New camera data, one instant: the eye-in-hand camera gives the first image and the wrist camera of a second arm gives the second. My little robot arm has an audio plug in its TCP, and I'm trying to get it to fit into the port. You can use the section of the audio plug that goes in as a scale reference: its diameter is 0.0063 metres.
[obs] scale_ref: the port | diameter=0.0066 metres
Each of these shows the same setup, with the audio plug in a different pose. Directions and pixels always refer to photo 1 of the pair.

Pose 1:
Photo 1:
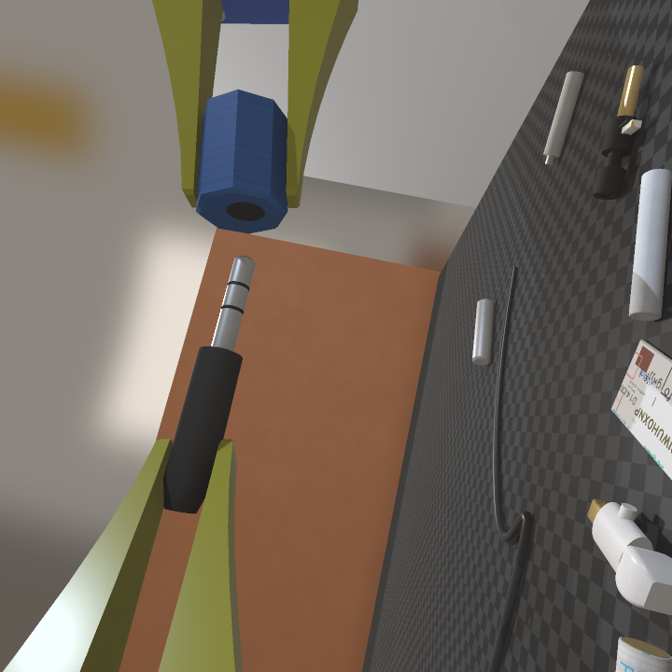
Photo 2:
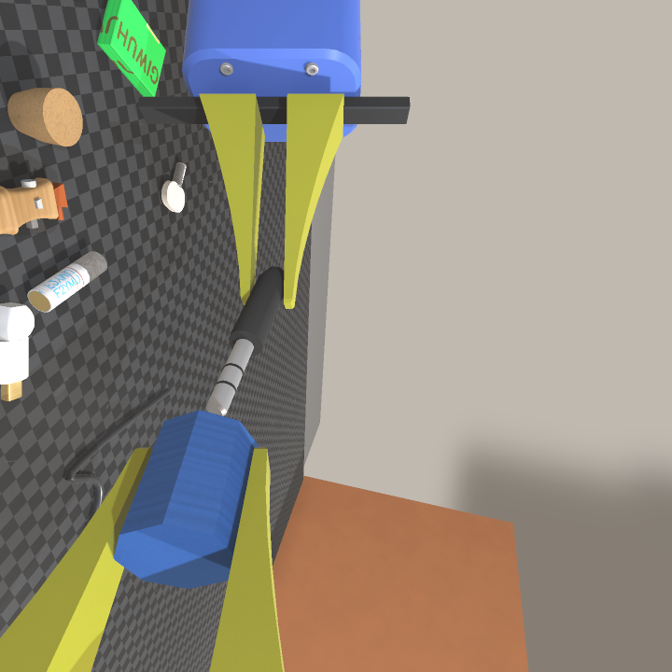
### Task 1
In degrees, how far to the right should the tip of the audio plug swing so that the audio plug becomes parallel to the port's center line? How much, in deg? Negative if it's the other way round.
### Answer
-10
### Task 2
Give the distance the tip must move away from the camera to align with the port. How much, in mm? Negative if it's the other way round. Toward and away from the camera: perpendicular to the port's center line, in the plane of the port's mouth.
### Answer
-4.0
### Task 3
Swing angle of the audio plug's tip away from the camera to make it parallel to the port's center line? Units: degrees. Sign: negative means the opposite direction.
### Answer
-4
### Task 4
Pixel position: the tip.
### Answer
x=245, y=259
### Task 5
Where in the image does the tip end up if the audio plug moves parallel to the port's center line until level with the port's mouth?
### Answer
x=247, y=218
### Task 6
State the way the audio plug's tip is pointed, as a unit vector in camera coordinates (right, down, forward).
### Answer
[0.16, -0.93, 0.34]

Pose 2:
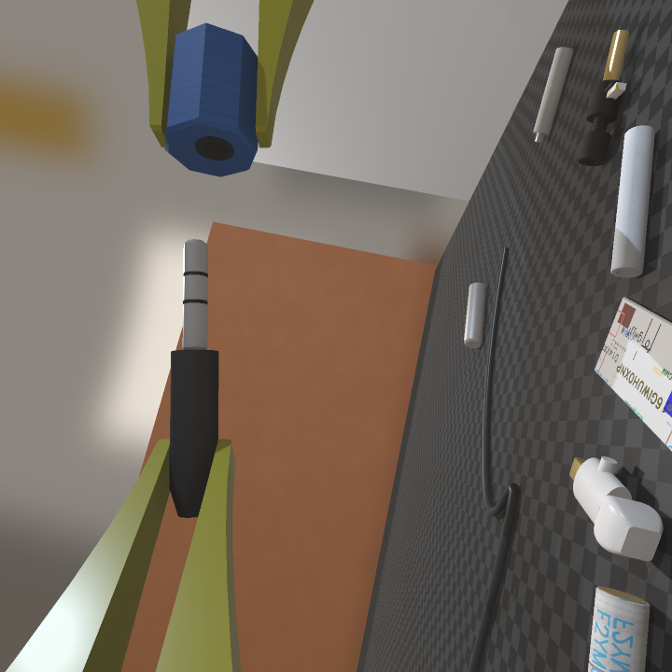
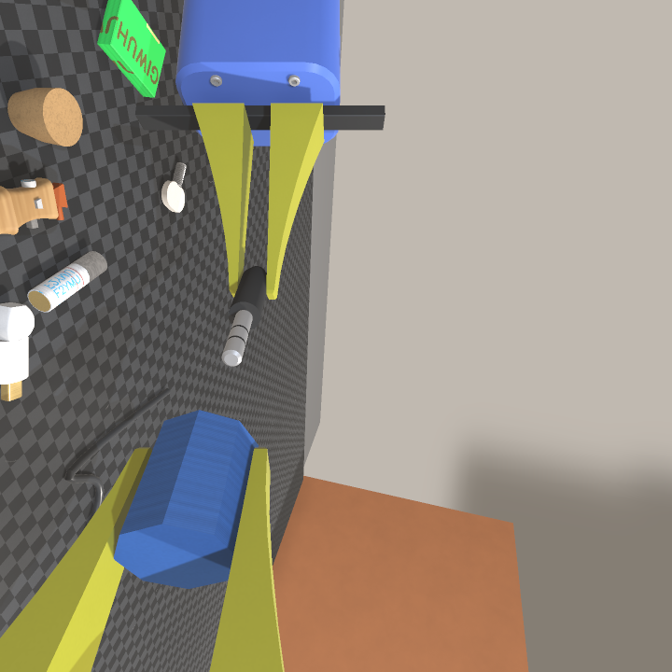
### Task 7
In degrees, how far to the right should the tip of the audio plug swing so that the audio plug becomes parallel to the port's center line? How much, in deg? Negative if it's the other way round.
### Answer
4
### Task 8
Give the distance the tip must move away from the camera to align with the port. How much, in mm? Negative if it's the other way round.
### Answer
1.3
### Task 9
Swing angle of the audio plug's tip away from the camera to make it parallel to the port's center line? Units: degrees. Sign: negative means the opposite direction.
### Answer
6
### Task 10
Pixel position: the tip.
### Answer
x=195, y=241
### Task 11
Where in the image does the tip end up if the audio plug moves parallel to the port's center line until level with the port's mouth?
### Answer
x=203, y=144
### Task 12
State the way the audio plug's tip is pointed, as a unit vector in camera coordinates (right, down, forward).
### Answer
[-0.03, -0.99, 0.12]
